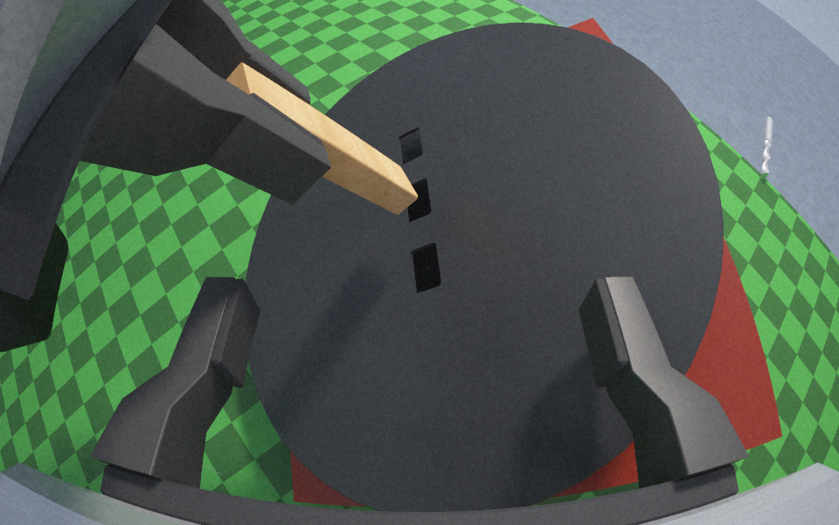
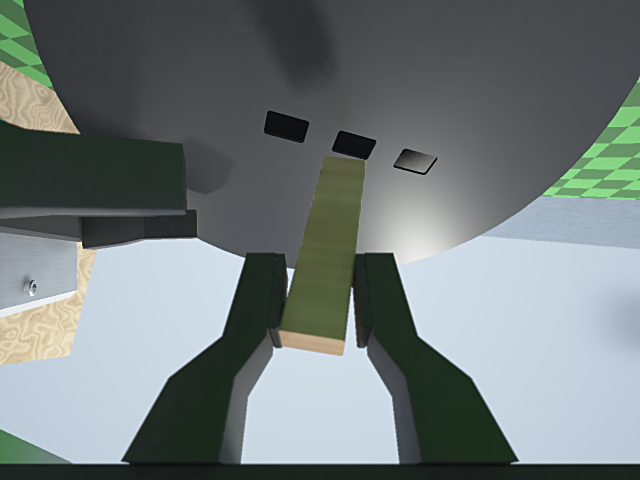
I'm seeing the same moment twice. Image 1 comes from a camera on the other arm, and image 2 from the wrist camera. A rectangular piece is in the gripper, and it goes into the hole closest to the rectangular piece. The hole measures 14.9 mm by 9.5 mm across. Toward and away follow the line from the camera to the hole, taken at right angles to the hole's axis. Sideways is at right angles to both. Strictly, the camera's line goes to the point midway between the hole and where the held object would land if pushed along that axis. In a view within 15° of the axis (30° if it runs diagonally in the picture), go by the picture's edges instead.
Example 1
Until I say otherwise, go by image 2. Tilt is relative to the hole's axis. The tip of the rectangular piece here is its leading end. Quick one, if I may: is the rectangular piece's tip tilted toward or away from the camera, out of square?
Away

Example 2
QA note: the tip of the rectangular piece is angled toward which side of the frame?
Right

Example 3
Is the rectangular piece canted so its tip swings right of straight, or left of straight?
Right

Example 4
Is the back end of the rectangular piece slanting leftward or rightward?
It slants leftward.

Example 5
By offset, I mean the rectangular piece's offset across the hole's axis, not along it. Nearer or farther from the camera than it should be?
nearer

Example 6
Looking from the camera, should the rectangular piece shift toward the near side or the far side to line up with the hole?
Far side

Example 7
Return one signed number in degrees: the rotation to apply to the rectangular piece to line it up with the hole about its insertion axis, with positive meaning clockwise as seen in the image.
17

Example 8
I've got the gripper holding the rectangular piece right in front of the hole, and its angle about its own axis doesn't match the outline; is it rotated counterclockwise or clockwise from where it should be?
It's rotated 17° counterclockwise from where it should be.

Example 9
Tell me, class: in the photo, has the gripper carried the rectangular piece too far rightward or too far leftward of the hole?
It has carried it too far leftward.

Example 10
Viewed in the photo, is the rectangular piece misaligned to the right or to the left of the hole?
Left
